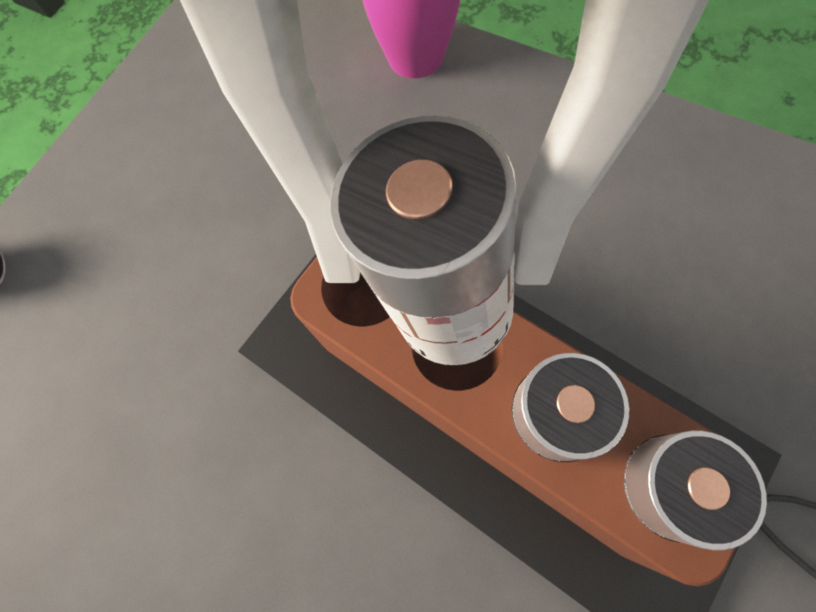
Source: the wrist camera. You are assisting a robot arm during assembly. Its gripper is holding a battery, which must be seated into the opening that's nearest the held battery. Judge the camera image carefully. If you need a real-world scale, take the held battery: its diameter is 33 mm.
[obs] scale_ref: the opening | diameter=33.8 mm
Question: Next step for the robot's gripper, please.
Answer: Swing the battery's rear end 7° to the right, pivoting on its lower end. Shift the battery 2 mm to the right and 1 mm toward the top of the picture. Then slide it straight in.
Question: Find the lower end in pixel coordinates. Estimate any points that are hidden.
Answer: (454, 309)
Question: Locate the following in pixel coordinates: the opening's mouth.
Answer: (456, 345)
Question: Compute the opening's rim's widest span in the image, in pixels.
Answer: 91 px
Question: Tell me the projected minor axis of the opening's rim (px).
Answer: 88 px
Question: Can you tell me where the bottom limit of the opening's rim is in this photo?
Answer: (458, 390)
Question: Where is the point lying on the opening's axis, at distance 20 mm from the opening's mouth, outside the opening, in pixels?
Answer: (458, 330)
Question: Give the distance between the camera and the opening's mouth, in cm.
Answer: 18.8 cm
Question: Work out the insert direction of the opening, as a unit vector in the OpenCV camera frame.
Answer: [0.06, 0.32, 0.95]
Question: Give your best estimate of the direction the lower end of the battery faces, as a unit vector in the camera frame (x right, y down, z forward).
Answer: [0.19, 0.34, 0.92]
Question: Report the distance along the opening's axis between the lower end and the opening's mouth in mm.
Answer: Can't tell exactly from nearly end-on: roughly 39 to 58 mm. A side view would help.
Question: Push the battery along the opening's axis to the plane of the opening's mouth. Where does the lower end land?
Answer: (451, 347)
